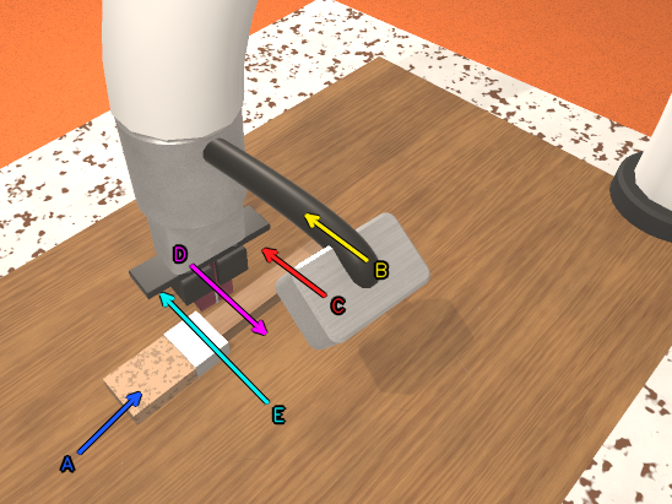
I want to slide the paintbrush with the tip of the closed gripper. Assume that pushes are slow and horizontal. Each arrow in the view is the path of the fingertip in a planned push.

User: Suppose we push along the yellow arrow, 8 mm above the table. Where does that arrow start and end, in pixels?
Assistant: From (366, 260) to (307, 215)

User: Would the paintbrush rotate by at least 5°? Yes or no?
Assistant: Yes
